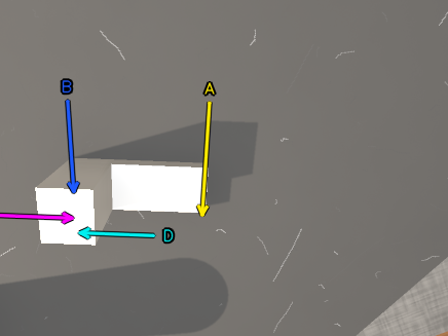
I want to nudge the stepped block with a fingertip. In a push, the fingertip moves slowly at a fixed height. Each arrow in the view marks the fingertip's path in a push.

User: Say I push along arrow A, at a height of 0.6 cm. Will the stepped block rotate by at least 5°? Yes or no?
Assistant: Yes
